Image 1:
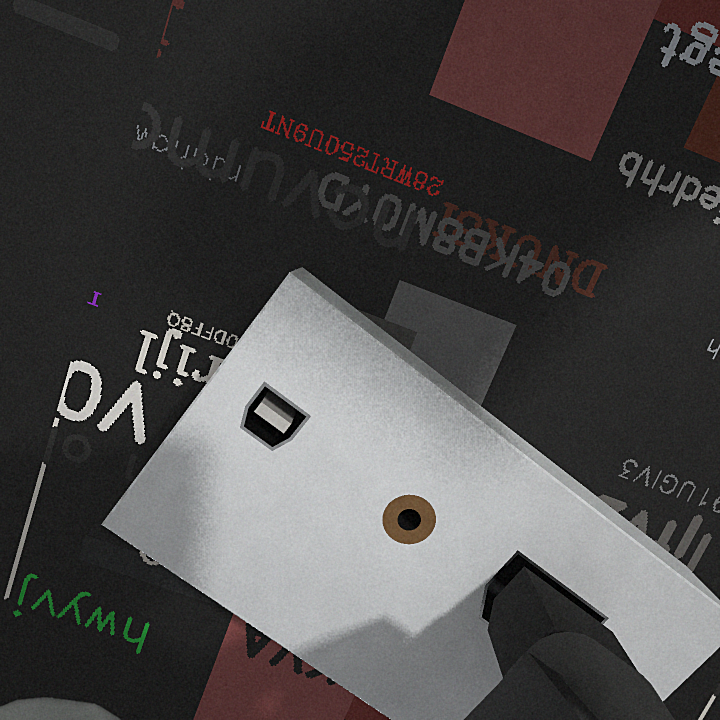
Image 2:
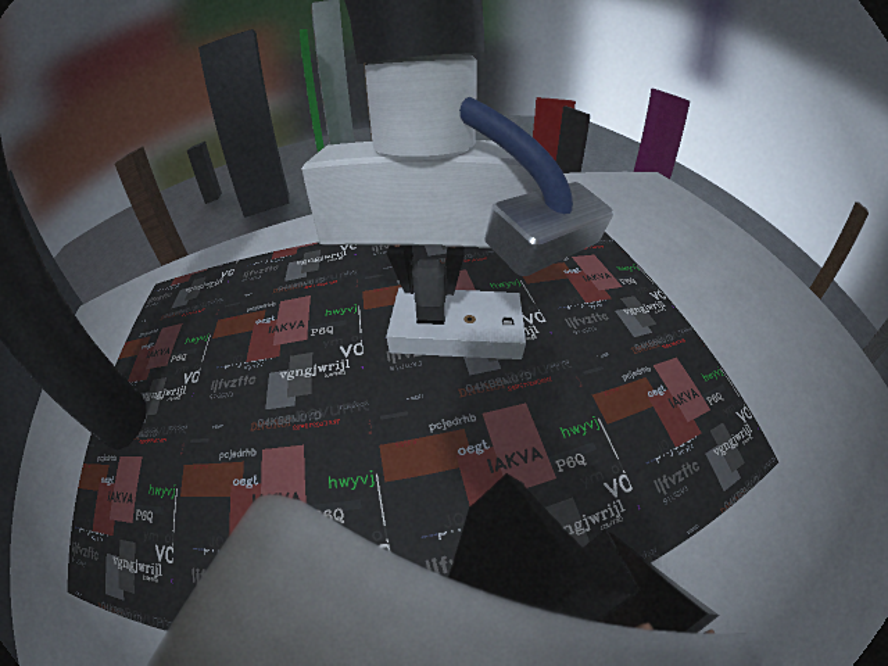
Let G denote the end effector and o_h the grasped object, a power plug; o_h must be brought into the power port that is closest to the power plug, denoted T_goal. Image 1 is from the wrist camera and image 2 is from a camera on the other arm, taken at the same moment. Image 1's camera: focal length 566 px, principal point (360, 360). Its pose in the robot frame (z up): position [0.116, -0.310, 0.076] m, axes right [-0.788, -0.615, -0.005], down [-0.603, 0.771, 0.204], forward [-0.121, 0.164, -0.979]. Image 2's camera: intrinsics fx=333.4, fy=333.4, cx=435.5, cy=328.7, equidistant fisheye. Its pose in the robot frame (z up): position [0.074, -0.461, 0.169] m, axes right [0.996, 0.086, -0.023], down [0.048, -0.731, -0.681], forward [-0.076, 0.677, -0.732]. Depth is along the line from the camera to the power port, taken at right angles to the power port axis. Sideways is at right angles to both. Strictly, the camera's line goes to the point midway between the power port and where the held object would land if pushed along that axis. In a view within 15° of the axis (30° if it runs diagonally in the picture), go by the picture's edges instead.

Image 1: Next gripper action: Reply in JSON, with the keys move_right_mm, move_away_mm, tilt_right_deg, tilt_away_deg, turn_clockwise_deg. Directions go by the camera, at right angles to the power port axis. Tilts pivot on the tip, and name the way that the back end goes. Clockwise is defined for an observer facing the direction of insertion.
{"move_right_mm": -0.1, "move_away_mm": 0.1, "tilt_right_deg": 0, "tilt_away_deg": 0, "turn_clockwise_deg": 0}
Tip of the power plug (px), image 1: (543, 625)
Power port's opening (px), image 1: (536, 613)
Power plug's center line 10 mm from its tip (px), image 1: (562, 666)
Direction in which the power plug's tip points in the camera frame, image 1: [0.00, -0.21, 0.98]
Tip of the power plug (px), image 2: (431, 314)
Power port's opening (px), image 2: (431, 317)
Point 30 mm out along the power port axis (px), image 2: (429, 288)
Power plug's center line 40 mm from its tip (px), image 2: (429, 273)
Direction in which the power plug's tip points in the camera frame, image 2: [0.03, 0.68, 0.73]
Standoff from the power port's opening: 3.5 mm
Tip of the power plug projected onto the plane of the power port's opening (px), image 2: (431, 317)
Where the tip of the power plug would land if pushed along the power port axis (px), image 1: (537, 612)
